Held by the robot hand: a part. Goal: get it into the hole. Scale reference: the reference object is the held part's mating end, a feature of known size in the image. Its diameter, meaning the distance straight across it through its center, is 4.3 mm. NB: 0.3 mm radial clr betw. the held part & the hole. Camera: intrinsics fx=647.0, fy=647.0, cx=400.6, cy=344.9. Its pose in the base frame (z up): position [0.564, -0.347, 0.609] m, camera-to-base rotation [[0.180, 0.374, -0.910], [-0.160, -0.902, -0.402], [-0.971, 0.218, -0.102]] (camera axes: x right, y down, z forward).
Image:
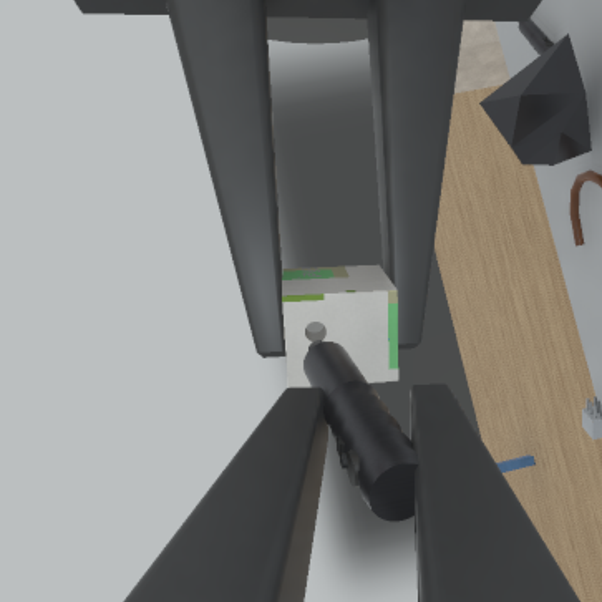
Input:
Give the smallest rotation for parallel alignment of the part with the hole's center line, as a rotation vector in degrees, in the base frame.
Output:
[1, -8, 6]

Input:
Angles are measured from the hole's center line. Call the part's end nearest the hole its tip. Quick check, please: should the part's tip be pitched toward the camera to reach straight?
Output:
No

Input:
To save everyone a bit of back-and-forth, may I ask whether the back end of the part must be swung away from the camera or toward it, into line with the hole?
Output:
Toward

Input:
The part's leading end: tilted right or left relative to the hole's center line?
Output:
left

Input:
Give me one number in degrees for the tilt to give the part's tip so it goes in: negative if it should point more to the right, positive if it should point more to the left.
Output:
-9°

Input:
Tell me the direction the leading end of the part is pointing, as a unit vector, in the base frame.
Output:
[-0.99, 0.02, 0.15]

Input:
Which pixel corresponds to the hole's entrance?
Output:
(315, 332)

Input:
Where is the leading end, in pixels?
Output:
(318, 349)

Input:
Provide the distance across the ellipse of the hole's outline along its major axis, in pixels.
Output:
22 px

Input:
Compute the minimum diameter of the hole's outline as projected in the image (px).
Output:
21 px

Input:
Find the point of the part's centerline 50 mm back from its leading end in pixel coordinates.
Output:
(394, 481)

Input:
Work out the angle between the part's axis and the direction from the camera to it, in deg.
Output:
25°

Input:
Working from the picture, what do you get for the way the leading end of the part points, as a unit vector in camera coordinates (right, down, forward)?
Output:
[-0.32, -0.36, 0.88]

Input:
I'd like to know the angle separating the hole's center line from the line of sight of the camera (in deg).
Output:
17°

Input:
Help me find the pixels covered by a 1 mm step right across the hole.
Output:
4.5

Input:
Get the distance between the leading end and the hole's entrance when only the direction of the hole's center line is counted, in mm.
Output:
12.0 mm

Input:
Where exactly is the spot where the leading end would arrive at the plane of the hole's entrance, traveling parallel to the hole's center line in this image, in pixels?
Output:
(315, 332)

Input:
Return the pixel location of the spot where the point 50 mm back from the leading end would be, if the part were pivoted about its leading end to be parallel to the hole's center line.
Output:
(335, 465)
